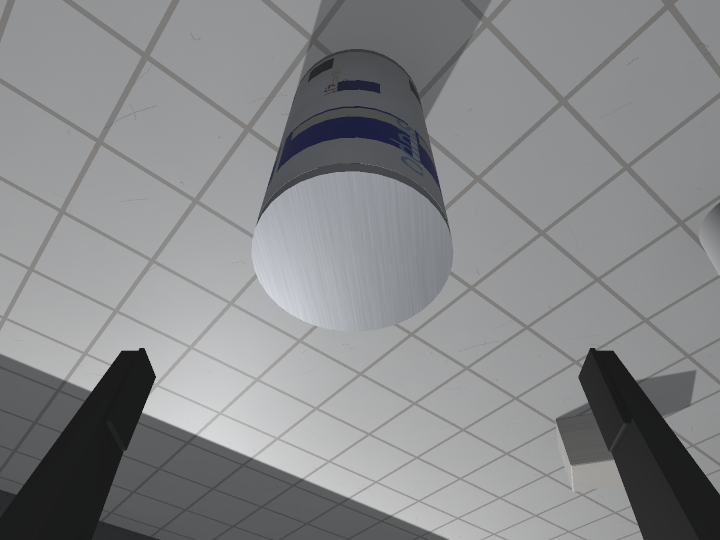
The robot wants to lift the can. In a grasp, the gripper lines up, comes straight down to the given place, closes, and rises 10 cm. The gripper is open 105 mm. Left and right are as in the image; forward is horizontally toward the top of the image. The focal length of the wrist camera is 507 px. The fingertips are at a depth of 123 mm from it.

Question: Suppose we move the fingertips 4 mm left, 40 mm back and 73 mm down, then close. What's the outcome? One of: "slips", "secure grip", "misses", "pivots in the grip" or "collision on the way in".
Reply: slips

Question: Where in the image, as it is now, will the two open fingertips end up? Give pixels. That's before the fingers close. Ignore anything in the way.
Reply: (225, 288) and (484, 288)
